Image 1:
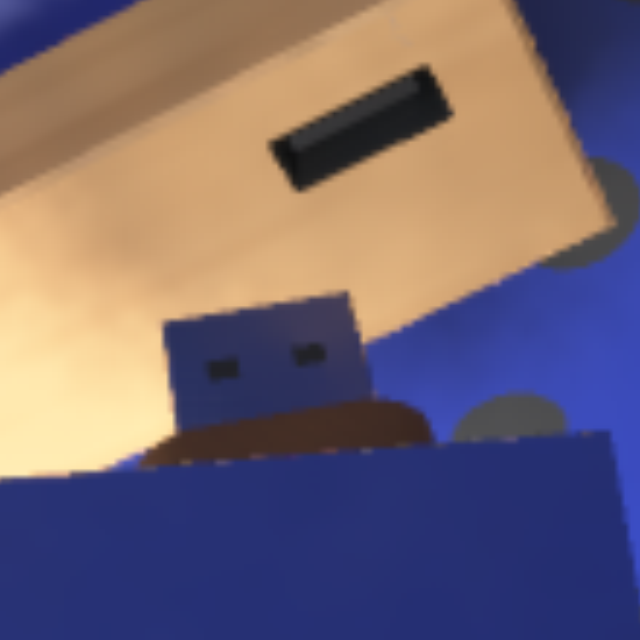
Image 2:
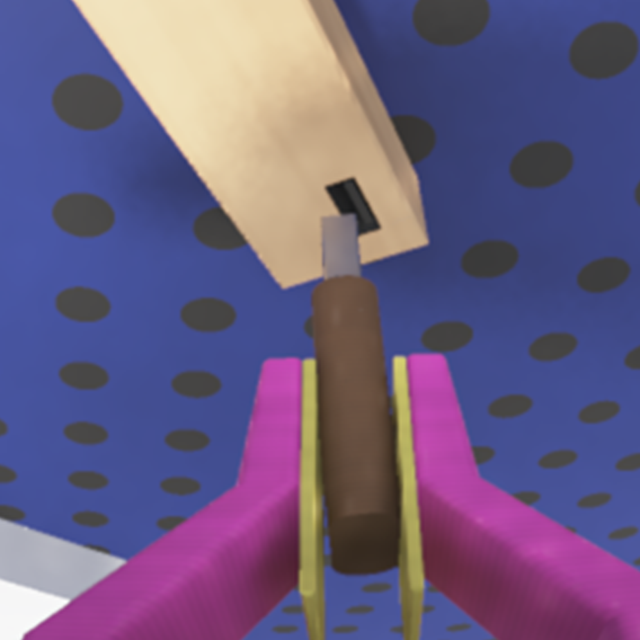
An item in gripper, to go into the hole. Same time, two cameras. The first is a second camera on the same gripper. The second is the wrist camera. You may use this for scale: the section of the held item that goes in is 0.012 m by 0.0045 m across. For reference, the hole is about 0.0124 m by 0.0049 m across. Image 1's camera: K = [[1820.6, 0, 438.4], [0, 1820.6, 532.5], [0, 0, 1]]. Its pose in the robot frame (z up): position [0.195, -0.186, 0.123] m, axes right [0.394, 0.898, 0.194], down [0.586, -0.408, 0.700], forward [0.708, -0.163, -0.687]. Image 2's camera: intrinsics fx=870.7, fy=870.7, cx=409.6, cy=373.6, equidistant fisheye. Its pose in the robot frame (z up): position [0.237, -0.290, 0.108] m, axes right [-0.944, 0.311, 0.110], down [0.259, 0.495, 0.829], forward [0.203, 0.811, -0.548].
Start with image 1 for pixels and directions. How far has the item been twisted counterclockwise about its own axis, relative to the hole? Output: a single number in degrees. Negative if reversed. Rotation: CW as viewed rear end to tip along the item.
-20
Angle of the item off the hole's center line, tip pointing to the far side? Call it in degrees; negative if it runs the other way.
0
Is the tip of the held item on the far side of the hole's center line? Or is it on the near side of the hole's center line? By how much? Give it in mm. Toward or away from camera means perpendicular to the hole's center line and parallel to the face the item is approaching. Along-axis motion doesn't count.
2.0 mm to the far side
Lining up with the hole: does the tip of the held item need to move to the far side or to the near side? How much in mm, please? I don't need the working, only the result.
2.0 mm to the near side
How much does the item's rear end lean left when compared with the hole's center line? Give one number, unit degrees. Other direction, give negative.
0
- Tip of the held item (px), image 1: (259, 331)
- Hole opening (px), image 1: (361, 130)
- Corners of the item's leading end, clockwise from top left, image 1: (159, 320), (348, 288), (355, 343), (171, 374)
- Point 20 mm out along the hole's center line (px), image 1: (414, 308)
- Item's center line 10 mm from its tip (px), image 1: (280, 436)
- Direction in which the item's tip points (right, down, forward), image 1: [-0.19, -0.70, 0.69]
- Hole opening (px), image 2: (353, 208)
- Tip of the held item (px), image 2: (339, 246)
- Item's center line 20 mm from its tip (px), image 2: (349, 374)
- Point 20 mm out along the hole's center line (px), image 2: (364, 313)
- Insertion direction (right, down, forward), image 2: [-0.11, -0.83, 0.55]
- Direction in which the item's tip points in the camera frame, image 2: [-0.11, -0.83, 0.55]
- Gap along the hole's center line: 16.1 mm
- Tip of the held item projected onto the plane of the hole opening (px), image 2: (332, 162)
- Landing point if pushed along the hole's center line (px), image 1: (230, 187)
